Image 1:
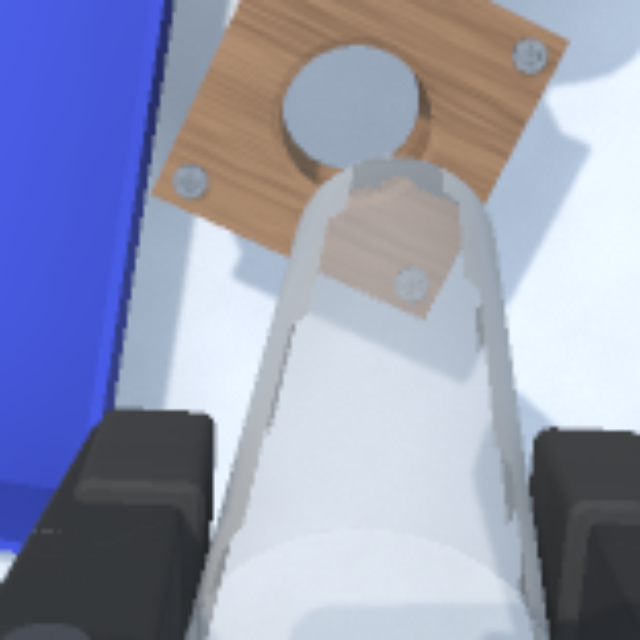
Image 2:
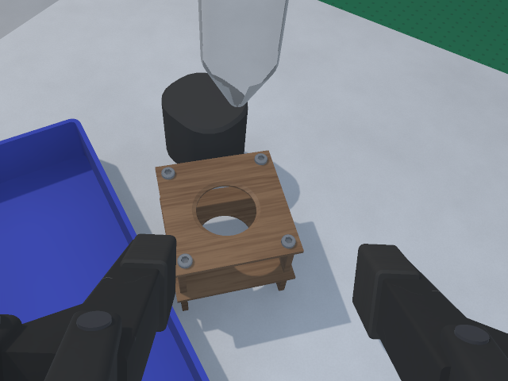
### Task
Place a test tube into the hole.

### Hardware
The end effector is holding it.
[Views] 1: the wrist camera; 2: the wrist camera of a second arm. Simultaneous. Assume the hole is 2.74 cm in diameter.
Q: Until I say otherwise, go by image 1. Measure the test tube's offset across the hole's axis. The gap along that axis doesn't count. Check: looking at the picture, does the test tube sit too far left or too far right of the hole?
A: Too far right
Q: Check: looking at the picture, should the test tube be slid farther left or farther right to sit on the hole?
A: Farther left
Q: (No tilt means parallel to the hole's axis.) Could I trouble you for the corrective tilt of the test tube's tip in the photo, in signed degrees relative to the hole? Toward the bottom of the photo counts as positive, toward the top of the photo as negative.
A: +6°
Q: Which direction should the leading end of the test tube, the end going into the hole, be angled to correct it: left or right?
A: left
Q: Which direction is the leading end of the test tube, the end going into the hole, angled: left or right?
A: right
